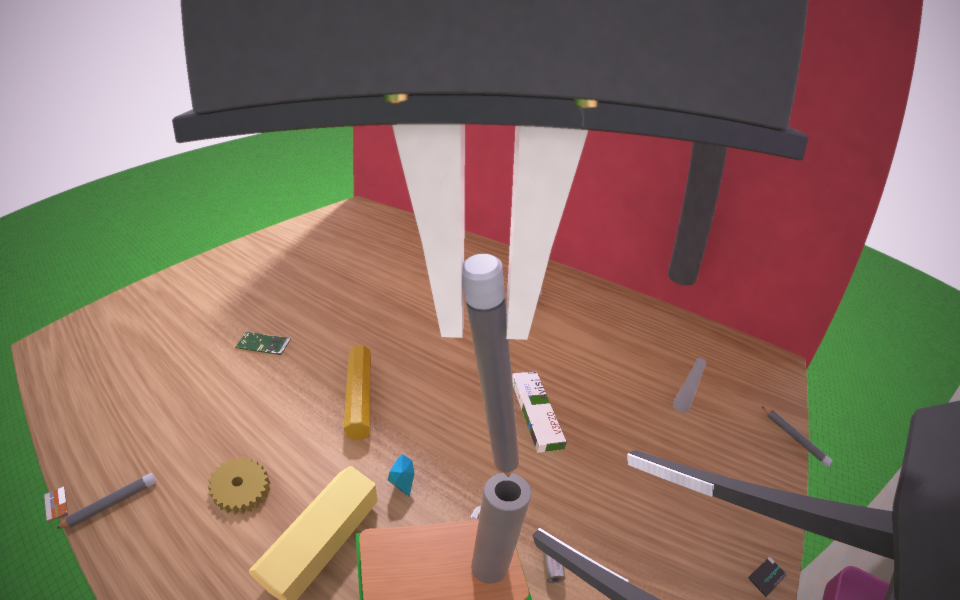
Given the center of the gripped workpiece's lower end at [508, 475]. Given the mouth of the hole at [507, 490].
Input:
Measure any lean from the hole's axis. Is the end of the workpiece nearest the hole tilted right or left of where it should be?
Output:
right
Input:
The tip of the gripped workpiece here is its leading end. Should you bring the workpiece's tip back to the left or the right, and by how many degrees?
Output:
The left, 8.3°
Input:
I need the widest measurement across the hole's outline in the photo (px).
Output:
27 px
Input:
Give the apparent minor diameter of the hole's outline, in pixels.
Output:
21 px
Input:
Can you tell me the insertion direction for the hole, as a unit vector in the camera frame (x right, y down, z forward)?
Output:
[-0.09, 0.85, 0.51]
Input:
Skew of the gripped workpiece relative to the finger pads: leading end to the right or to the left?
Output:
Right
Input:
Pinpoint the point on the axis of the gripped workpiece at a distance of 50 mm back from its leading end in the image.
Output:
[499, 408]
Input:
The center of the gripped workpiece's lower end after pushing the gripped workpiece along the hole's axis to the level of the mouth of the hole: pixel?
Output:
[505, 488]
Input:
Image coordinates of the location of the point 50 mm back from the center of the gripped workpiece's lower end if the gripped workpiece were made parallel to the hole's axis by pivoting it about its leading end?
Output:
[527, 387]
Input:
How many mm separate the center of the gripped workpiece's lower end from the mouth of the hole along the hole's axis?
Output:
9 mm
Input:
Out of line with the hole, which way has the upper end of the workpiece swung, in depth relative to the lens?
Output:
Toward the lens
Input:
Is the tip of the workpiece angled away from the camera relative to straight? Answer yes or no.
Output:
yes
